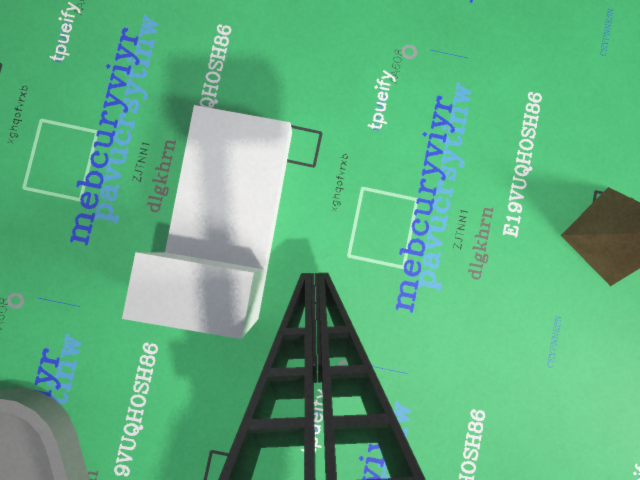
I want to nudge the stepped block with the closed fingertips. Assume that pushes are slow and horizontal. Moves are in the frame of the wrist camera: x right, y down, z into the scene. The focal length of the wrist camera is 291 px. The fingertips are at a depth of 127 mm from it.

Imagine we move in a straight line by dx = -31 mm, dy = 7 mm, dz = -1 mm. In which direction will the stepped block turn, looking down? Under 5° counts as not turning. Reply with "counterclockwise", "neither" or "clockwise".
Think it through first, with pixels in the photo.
The push goes from [314, 284] to [242, 301].
In the photo, it goes mostly left.
The center of mass is at [218, 239]. Projected to the push's height, it's at [205, 237].
The push's line passes below the center of mass.
Pushing left, below the center of mass, turns it clockwise.
Answer: clockwise

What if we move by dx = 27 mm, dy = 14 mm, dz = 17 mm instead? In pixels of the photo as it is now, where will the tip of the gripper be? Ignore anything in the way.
[370, 307]

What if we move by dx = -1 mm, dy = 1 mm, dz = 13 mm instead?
[314, 281]
